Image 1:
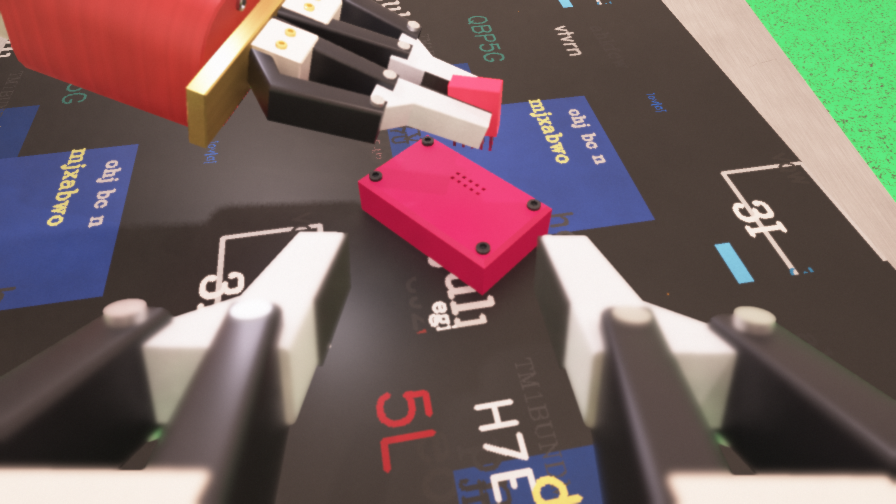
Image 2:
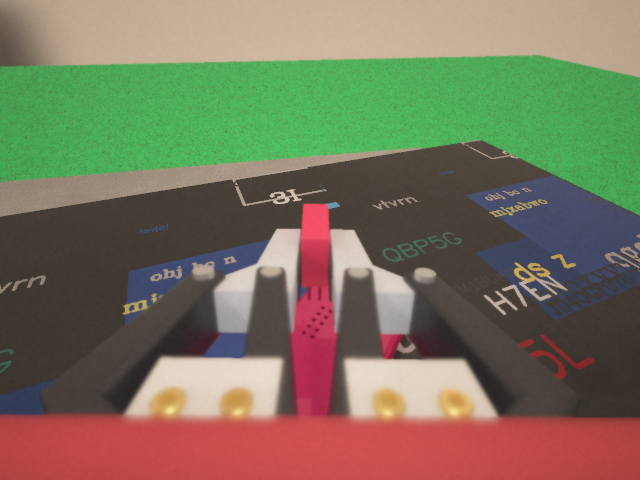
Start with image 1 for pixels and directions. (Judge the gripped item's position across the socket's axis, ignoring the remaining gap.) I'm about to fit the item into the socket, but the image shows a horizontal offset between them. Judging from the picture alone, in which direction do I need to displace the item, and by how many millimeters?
Left, 1 mm.

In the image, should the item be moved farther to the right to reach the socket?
No

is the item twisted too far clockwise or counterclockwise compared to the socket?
counterclockwise

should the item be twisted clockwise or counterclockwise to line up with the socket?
clockwise

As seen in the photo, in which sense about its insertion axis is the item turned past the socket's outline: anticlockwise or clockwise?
anticlockwise

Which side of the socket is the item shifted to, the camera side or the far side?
The far side, 1 mm.
